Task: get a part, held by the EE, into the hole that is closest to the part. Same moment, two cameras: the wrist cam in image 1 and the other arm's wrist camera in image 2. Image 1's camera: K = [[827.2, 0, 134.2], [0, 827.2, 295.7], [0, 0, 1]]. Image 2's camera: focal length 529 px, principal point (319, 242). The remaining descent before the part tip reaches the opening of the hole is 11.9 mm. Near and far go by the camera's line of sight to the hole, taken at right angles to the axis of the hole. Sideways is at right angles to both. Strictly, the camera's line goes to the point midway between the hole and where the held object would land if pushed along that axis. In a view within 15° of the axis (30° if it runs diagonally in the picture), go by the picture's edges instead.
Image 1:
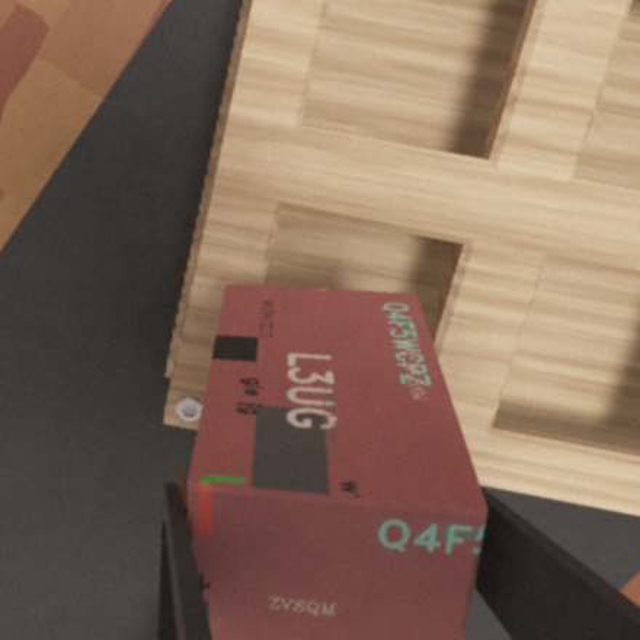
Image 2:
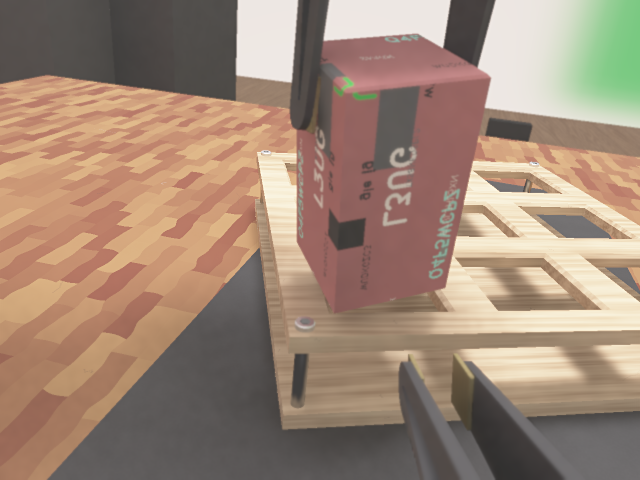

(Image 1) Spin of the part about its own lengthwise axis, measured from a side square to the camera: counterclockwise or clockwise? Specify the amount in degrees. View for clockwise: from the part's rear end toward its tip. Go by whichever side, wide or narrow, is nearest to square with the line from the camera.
6° clockwise
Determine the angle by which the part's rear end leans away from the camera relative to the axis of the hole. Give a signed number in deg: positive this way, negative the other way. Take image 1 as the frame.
+4
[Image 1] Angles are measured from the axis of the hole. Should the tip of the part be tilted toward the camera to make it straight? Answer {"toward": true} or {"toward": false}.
{"toward": false}
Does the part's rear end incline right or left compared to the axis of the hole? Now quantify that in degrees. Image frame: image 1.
11° left
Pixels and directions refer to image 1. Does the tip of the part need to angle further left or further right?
Further left
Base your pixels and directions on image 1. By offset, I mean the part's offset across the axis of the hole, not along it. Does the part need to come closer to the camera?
Yes.
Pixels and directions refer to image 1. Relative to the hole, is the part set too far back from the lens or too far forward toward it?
Too far back from the lens, 3 mm.
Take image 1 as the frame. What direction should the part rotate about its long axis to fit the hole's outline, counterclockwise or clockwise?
clockwise
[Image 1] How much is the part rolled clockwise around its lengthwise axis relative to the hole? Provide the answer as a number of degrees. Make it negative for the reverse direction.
-11
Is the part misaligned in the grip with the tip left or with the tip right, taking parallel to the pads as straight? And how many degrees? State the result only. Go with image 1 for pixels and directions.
11° right
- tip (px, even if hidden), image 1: (312, 368)
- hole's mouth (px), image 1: (350, 315)
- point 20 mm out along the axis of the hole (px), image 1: (369, 342)
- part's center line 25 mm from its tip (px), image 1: (315, 429)
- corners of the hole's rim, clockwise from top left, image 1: (282, 210), (466, 245), (414, 415), (241, 382)
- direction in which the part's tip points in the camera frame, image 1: [0.17, -0.40, 0.90]
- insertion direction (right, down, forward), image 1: [0.05, -0.26, 0.96]
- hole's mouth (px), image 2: (377, 279)
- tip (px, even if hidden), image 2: (367, 265)
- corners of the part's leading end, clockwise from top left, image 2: (299, 244), (392, 226), (441, 288), (335, 313)
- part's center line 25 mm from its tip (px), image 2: (372, 206)
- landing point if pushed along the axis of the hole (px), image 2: (362, 293)
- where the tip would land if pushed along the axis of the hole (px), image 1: (305, 351)
